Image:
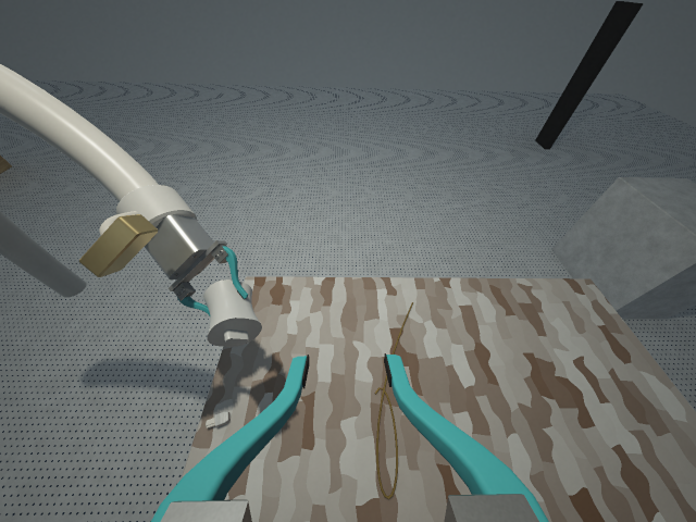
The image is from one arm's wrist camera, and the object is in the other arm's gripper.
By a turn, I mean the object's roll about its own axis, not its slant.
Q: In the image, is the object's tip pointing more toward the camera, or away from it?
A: toward
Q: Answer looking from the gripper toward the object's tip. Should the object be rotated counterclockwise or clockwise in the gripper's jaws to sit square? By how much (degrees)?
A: counterclockwise, 11°
